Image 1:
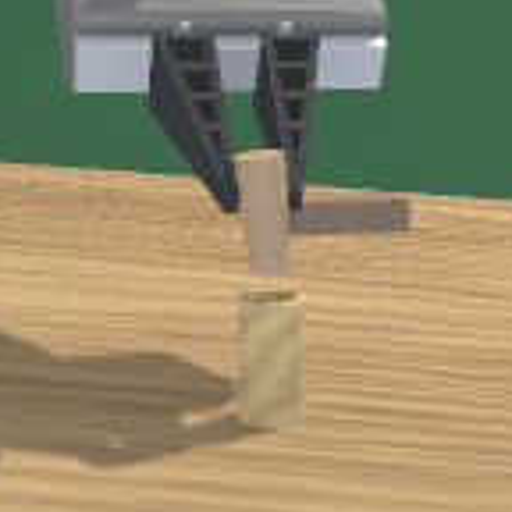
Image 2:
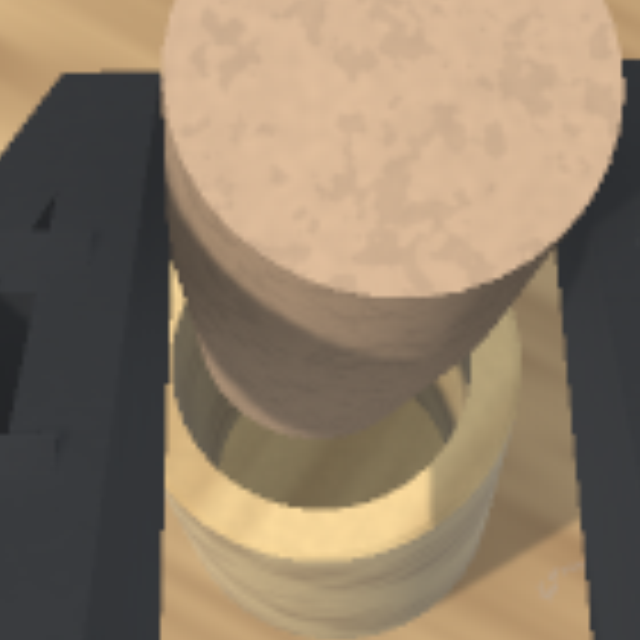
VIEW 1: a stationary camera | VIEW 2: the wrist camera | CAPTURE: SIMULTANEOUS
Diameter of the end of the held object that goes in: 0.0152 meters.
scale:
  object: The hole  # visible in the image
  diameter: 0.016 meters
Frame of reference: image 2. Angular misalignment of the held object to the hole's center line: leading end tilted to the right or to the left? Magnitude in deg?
left, 6°
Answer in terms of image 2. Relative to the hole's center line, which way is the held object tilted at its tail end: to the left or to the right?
right
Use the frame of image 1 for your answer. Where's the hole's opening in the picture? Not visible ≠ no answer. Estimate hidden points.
(271, 296)
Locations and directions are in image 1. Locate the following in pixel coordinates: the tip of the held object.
(271, 270)
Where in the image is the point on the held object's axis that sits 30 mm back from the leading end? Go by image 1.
(261, 178)
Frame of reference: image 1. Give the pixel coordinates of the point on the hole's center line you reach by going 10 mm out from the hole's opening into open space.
(271, 266)
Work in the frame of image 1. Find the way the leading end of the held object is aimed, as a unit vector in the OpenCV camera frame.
[0.06, 0.96, 0.28]
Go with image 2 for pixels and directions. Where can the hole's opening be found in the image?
(320, 362)
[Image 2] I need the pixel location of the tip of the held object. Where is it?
(315, 324)
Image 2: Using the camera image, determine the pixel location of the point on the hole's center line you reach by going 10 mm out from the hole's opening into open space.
(315, 317)
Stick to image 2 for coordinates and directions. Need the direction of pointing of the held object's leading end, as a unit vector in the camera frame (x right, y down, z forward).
[-0.14, 0.40, 0.90]
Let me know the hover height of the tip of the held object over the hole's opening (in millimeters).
8.6 mm
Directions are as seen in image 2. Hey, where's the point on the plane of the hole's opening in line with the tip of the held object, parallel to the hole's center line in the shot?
(319, 362)
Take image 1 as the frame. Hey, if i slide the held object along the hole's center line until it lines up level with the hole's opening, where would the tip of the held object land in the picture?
(271, 296)
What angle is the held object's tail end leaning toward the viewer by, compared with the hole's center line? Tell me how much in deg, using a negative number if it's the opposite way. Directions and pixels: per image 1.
1
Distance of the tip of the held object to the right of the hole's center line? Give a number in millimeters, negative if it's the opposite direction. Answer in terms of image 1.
0.1
